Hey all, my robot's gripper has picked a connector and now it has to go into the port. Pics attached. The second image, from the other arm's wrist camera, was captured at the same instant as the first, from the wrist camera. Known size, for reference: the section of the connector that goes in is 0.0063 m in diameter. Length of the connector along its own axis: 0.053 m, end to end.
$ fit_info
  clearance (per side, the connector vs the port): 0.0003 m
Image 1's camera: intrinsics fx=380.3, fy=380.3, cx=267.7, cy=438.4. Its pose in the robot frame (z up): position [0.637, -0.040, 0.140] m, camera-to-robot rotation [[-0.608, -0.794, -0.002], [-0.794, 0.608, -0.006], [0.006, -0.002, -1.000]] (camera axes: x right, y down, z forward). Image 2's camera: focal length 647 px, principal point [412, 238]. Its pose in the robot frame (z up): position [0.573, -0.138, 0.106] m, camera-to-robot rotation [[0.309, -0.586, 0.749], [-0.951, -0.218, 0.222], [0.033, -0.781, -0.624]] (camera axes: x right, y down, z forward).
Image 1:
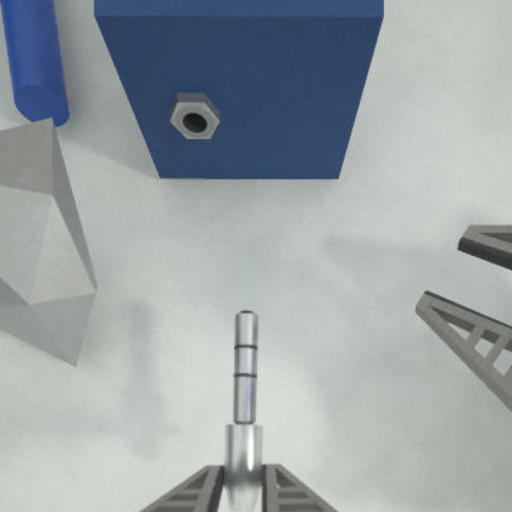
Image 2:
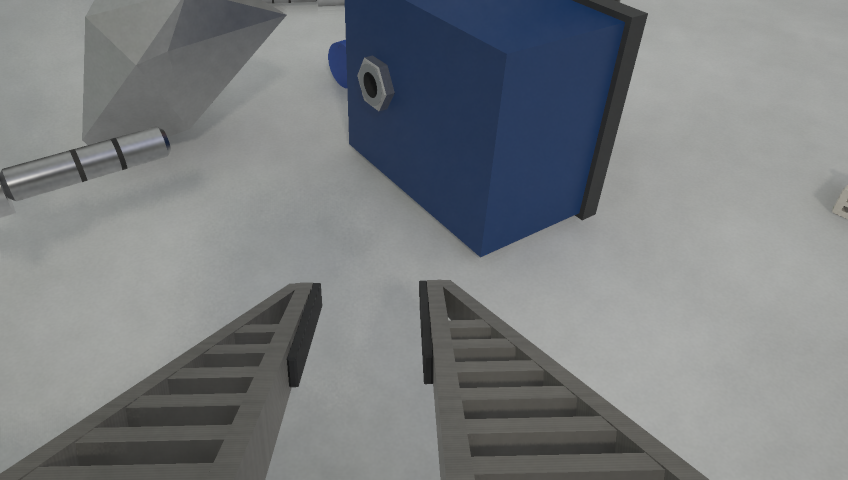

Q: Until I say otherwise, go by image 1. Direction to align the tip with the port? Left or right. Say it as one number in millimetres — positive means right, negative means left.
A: -14
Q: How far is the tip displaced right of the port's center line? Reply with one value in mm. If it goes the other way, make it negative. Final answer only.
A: 14
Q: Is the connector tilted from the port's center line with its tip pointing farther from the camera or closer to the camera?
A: closer
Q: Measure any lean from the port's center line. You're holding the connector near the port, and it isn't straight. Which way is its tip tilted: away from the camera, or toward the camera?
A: toward
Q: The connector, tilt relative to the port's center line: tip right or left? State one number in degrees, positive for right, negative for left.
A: 1.3
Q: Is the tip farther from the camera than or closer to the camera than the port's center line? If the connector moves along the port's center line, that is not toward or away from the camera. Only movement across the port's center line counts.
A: closer
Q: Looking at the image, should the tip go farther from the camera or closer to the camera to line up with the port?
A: farther
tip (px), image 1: [246, 312]
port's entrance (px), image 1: [195, 122]
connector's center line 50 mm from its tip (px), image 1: [242, 498]
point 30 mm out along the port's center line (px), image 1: [195, 226]
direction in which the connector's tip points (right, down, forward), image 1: [0.03, -1.00, -0.04]
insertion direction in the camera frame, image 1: [0.00, -1.00, 0.00]
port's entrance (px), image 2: [370, 85]
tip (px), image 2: [166, 140]
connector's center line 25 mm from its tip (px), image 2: [33, 178]
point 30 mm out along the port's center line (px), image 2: [266, 112]
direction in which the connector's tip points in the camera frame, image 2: [0.84, -0.35, 0.42]
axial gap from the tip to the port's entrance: 58 mm
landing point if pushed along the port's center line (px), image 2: [403, 77]
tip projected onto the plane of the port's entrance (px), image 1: [246, 97]
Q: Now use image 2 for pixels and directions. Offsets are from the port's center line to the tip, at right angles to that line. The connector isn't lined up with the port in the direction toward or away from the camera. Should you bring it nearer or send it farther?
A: Farther
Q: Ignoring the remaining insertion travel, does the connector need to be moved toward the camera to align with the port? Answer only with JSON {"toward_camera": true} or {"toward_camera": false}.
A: {"toward_camera": false}
